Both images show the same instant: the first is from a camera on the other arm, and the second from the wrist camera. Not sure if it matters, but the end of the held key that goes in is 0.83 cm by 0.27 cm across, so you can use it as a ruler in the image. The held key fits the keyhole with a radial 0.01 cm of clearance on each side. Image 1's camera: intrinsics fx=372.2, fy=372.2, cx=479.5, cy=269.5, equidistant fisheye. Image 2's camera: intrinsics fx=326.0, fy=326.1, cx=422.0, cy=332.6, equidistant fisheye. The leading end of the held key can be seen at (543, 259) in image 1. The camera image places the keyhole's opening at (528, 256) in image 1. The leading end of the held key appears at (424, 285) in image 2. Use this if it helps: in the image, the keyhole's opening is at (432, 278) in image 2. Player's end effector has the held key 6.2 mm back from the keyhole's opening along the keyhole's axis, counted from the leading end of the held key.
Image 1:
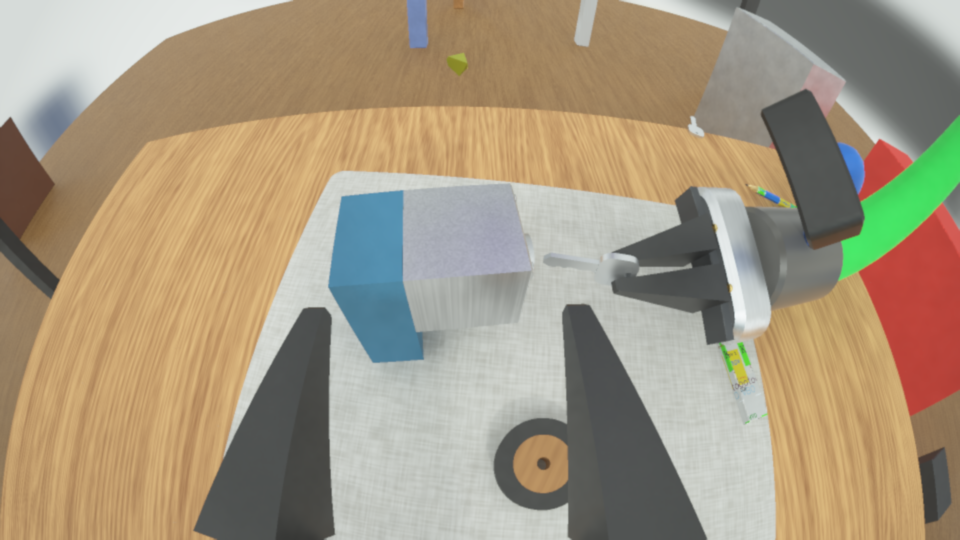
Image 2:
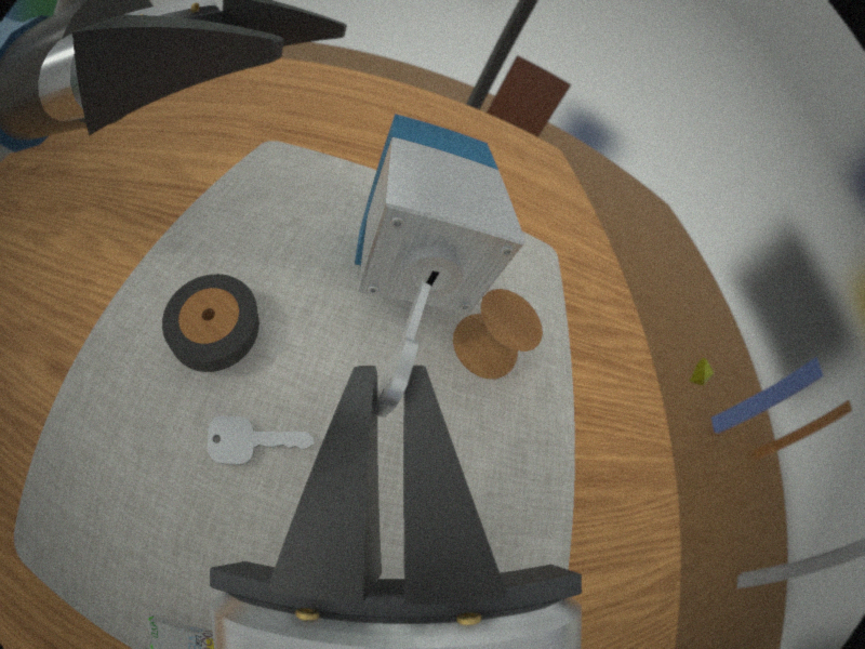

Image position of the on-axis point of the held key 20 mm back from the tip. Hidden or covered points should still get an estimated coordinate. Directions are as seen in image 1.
(582, 265)

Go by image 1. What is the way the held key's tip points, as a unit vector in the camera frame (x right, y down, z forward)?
[-0.99, -0.15, 0.07]

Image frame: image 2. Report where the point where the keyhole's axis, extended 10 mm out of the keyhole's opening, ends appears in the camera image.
(433, 300)

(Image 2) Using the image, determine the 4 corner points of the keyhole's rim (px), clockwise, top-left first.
(432, 270), (440, 272), (431, 286), (424, 285)

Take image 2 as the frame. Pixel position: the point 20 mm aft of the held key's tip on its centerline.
(409, 329)

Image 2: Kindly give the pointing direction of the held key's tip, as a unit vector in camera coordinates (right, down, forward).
[0.23, -0.78, 0.59]

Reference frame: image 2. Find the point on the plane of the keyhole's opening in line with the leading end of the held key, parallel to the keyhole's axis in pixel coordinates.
(424, 272)

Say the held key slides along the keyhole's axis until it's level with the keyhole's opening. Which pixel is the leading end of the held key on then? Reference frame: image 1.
(531, 260)

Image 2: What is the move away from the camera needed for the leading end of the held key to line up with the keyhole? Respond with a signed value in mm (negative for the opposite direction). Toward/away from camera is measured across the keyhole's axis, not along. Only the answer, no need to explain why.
+3.7

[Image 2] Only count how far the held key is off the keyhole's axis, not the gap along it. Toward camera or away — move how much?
3.7 mm away from the camera.

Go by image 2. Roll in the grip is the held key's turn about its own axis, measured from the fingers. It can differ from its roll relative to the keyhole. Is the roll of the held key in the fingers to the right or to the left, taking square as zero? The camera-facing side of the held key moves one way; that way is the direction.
Right

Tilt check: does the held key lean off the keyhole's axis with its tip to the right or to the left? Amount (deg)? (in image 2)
15° right

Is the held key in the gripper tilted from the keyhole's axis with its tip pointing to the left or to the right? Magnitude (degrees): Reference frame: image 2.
15° right

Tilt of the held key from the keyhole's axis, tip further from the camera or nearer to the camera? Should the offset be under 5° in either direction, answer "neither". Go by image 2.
Further

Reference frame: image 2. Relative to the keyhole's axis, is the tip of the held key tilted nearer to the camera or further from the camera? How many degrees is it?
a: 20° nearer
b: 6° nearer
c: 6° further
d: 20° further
c

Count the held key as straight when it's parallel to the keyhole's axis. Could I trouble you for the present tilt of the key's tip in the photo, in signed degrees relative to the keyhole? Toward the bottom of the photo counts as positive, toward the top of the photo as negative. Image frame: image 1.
-13°

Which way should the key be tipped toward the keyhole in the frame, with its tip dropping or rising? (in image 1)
dropping
